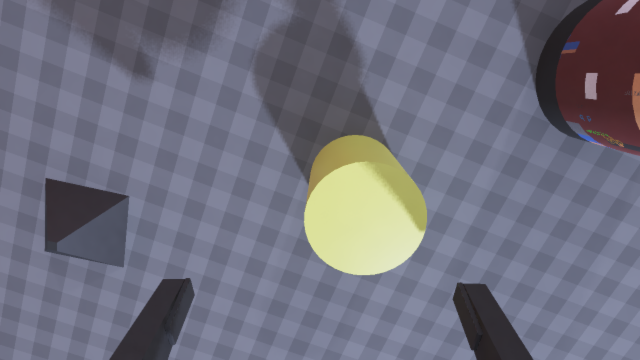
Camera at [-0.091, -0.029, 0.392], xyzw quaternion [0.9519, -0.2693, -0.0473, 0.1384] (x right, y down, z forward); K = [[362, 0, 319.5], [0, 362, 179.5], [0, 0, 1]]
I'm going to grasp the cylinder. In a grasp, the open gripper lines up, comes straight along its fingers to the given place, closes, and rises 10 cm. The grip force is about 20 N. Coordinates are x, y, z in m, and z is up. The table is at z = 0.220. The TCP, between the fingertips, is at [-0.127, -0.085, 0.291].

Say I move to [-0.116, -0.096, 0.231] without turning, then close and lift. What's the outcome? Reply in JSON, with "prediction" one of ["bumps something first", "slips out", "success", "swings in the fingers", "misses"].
{"prediction": "slips out"}
